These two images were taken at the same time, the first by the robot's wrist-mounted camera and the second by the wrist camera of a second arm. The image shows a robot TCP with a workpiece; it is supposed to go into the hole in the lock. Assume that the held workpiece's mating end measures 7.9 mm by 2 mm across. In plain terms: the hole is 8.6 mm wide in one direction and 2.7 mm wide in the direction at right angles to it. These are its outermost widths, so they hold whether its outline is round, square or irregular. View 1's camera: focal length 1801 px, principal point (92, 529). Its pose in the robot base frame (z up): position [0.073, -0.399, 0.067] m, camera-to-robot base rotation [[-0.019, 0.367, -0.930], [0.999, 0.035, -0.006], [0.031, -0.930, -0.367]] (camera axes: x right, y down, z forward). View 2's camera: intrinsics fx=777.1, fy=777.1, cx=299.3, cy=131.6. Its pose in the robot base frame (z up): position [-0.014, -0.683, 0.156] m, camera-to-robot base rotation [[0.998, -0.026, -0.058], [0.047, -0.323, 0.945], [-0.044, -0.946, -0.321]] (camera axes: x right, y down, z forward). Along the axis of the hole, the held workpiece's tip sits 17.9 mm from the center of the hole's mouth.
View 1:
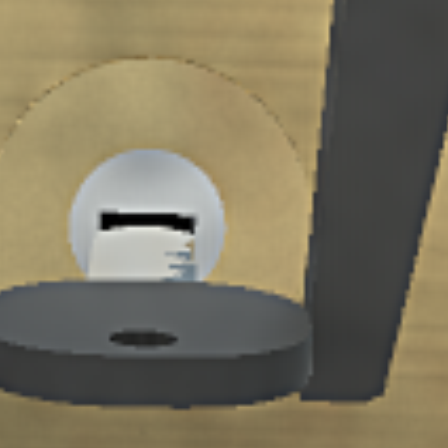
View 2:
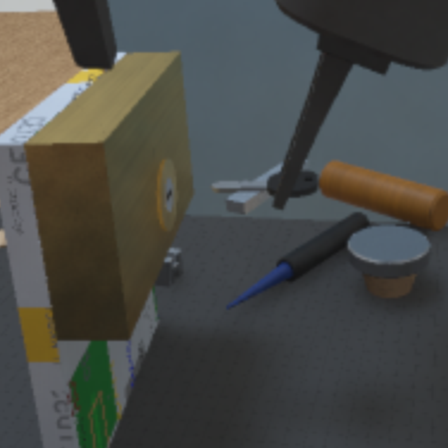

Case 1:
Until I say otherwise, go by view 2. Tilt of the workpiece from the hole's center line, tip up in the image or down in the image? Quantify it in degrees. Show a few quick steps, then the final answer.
Tip at (212, 187)
30 mm back along its center line: (286, 183)
If it were straight, that would be at (286, 185)
The difference has a component of 1.7 px up in the image
At about 2.51 px/mm, that's 1.7 / 2.51 = 0.7 mm
Its back end leans asin(0.7 / 30) = 1° that way, so its tip points down in the image
Answer: 1° down
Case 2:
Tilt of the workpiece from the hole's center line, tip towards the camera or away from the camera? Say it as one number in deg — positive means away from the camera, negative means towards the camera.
1
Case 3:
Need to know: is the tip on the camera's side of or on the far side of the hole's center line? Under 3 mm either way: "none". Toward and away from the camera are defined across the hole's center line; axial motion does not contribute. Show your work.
View 2: tip at (212, 187), hole at (169, 194)
View 1: tip at (145, 239), hole at (147, 228)
Let g be the gap along the axis, d the offset away from view 2's camera, and s the offset downward in view 2
s ≈ -2.6 mm
In view 2 it looks 17.1 mm out along the axis: 0.97 g + 0.22 d = 17.1
In view 1 it looks -0.1 mm across the axis (right is positive): 0.88 d - 0.47 s = -0.1
Solving: g = 18.0 mm, d = -1.5 mm
Answer: none
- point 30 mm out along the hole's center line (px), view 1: (150, 315)
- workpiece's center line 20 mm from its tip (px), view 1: (144, 294)
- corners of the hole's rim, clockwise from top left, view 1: (99, 211), (196, 214), (194, 244), (98, 241)
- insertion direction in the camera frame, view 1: [0.02, -0.37, 0.93]
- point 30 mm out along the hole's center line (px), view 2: (242, 193)
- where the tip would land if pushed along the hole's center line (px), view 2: (168, 188)
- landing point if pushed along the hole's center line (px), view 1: (144, 194)
